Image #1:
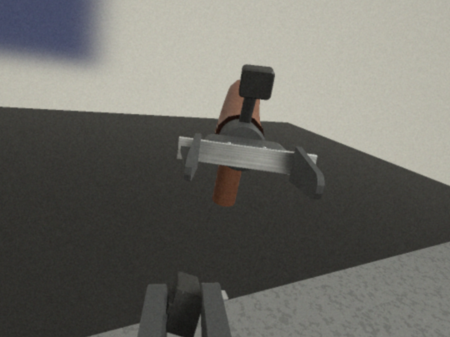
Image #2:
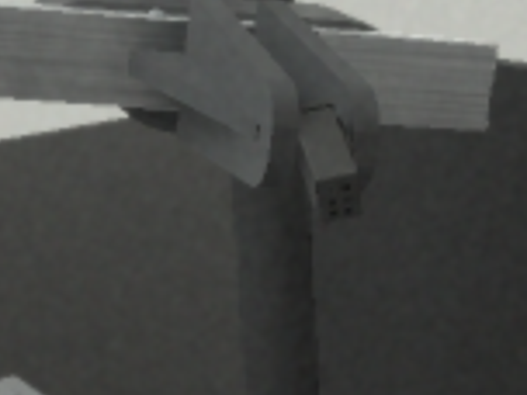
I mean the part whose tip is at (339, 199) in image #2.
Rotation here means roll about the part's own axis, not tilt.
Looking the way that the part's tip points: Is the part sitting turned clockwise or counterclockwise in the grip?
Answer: Clockwise
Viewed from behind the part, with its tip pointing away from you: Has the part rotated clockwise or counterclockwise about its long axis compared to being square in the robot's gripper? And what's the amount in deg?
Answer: Clockwise, 18 degrees
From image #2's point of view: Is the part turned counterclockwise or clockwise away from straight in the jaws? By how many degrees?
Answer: Counterclockwise, 18 degrees
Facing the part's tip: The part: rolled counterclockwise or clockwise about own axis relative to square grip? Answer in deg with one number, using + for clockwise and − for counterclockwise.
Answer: -18
